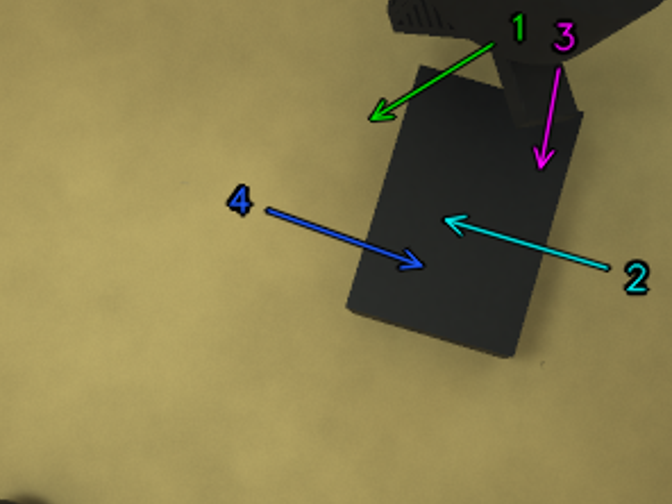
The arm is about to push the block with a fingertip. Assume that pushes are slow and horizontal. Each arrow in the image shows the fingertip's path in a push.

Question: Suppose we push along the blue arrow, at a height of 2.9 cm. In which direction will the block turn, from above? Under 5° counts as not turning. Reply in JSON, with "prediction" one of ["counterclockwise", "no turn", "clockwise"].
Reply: {"prediction": "counterclockwise"}
